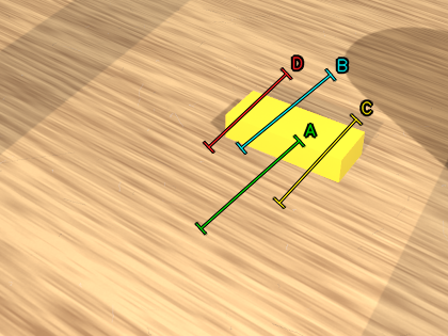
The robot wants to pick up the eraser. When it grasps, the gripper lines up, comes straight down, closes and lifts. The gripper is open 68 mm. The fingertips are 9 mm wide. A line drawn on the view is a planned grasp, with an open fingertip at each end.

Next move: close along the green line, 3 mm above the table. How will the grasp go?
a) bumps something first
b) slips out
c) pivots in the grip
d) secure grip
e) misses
a
